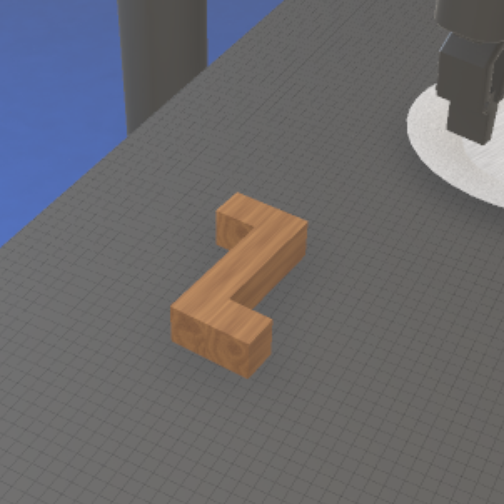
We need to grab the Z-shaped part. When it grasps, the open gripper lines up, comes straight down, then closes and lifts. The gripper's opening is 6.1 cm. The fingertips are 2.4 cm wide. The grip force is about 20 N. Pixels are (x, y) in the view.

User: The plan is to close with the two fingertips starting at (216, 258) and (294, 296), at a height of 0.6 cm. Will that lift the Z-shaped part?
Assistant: Yes
